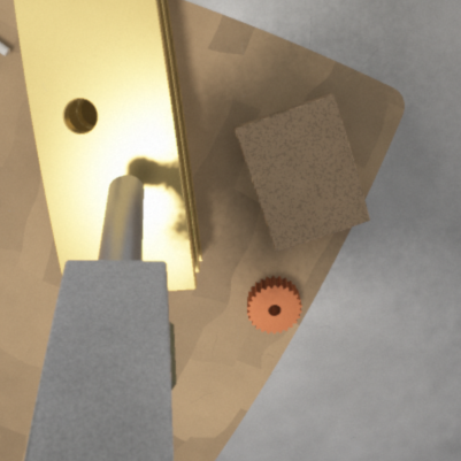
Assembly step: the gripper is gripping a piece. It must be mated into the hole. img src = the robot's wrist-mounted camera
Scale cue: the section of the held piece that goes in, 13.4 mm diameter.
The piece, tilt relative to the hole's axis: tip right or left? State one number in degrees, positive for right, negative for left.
-9
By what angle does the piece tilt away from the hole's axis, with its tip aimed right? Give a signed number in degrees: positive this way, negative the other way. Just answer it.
-9
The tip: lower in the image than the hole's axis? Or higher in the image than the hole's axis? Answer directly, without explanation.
Lower
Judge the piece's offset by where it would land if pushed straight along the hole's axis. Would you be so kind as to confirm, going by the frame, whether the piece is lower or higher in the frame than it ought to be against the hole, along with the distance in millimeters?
Lower, 24.7 mm
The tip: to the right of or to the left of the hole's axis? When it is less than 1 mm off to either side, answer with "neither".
Right
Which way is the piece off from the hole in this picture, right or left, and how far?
Right, 21.7 mm
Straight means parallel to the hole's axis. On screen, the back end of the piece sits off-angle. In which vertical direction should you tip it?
Up
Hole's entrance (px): (80, 116)
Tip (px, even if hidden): (126, 188)
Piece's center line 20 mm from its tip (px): (123, 218)
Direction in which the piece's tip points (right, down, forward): [0.00, -0.48, 0.88]
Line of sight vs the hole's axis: 19°
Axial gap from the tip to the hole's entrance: 14.4 mm
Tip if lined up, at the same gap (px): (68, 120)
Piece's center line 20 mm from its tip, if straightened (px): (113, 203)
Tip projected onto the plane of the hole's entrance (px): (134, 179)
